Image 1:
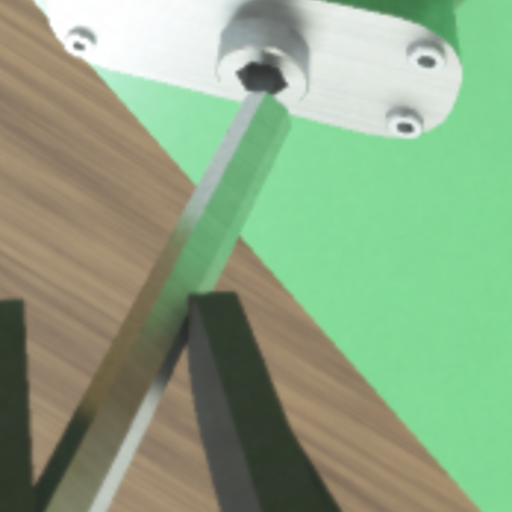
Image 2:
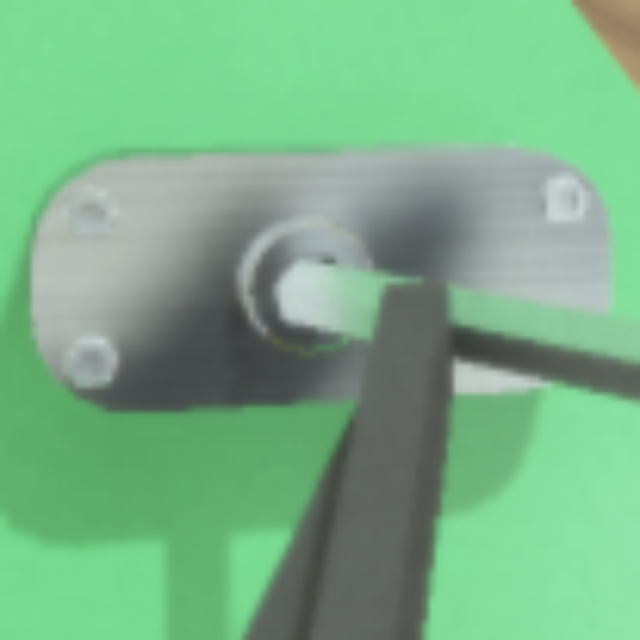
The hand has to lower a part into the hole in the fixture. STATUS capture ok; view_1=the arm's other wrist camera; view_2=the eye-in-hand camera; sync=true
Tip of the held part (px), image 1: [270, 107]
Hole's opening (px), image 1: [261, 79]
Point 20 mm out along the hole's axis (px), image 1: [251, 216]
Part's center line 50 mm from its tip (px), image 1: [79, 479]
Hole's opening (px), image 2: [312, 288]
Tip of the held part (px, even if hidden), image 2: [304, 292]
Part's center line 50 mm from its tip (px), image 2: [612, 356]
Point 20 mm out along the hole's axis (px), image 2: [348, 315]
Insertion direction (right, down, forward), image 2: [-0.31, -0.02, 0.95]
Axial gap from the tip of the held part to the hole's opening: 4 mm
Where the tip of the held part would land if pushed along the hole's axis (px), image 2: [297, 287]
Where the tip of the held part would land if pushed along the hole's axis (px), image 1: [271, 82]
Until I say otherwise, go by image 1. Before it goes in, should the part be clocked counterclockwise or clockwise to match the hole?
counterclockwise
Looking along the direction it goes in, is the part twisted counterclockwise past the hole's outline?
No.
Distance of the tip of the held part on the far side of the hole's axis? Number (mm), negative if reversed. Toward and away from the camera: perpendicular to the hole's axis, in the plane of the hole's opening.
0
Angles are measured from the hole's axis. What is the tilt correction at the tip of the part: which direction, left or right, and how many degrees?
Left, 19°
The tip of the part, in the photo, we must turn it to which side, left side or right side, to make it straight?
left
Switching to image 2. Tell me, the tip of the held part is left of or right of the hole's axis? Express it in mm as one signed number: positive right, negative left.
-1
